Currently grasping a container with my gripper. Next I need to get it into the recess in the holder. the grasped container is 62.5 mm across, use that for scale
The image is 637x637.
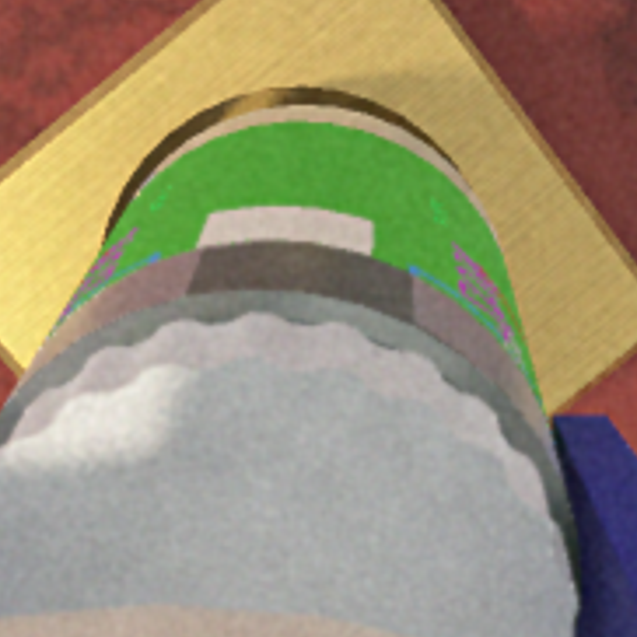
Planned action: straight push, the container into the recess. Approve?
No. Tilt the container's rear end 9° right and 11° toward the top of the picture, pivoting on its leading end. Then slide it straight in.
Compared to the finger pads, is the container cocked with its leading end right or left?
right
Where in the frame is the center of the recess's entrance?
(299, 292)
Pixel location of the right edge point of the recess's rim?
(496, 289)
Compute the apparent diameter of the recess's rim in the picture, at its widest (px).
402
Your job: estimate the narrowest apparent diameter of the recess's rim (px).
396
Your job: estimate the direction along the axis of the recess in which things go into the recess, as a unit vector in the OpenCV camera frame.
[-0.14, -0.21, 0.97]
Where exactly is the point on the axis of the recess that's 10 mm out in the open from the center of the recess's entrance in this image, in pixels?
(307, 299)
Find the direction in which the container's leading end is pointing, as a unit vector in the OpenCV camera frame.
[0.02, -0.39, 0.92]
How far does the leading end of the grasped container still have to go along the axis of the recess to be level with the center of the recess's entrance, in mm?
Hard to tell when looking along the axis: roughly 0 to 15 mm. A side view would settle it.
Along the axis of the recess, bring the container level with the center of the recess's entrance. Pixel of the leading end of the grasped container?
(299, 296)
